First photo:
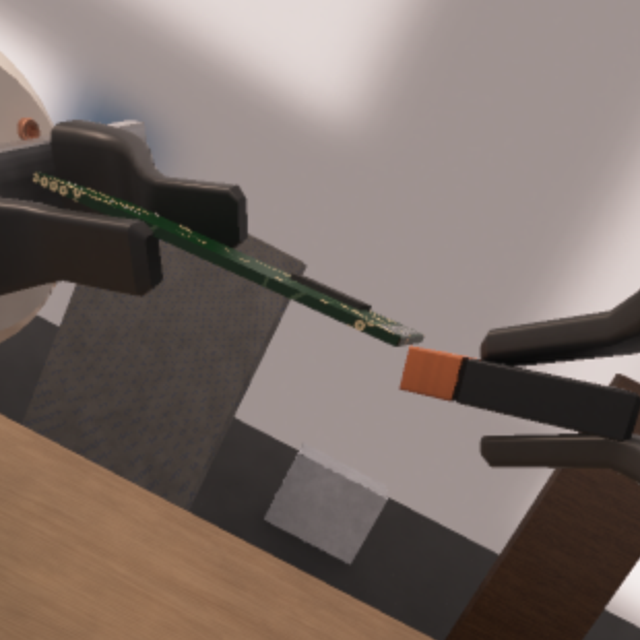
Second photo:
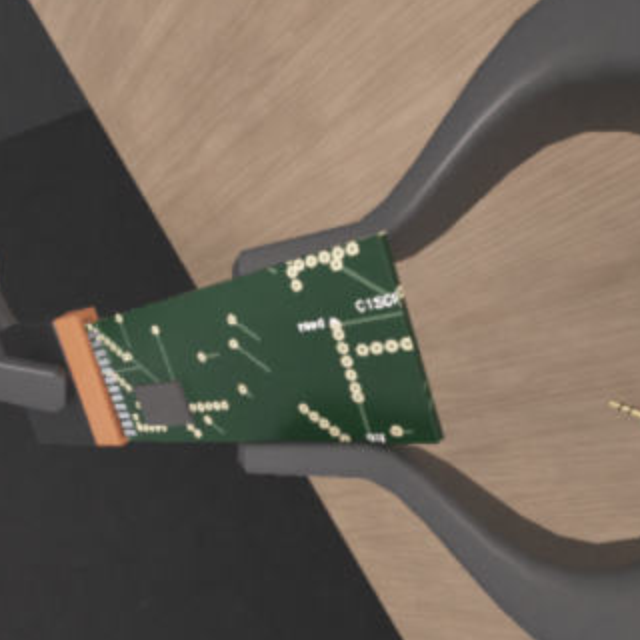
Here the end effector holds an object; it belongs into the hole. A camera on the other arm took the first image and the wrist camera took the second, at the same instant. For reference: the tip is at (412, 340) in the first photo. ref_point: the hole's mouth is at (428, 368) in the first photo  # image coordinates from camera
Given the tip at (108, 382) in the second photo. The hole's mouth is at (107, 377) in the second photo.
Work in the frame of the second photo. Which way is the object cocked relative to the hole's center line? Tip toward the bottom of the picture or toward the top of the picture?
Down

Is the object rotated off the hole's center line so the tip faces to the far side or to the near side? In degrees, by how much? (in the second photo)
14° to the far side

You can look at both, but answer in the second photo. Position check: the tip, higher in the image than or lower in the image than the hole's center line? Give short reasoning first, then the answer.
Tip at (108, 382), hole at (107, 377)
Gap along the axis ≈ 3.3 mm
Pushed straight in, it lands at (97, 383)
Its miss has a component of 5.2 px toward the bottom of the picture
Scale that way ≈ 4.61 px/mm
Offset = 5.2 / 4.61 = 1.1 mm
Answer: Lower

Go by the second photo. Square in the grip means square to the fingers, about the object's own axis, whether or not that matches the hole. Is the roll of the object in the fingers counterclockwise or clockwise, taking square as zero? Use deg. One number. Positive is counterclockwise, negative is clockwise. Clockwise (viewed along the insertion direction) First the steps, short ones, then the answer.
Across its tip, its midline runs from (86, 324) to (130, 439)
Square in the fingers, that would run from (106, 320) to (110, 445)
So it's rolled about 23° counterclockwise
Answer: 23

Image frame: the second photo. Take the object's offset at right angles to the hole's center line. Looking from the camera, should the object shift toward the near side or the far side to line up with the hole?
Far side

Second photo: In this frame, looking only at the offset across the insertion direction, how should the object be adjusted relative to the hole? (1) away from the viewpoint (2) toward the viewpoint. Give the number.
1
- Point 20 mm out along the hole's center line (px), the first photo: (311, 343)
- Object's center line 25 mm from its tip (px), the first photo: (274, 277)
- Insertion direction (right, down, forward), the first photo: [0.89, 0.26, -0.37]
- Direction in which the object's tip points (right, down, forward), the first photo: [0.87, 0.45, -0.21]
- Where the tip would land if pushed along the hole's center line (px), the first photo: (433, 344)

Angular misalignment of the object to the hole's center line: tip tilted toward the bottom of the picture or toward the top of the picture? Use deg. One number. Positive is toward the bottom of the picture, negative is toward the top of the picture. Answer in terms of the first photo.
12
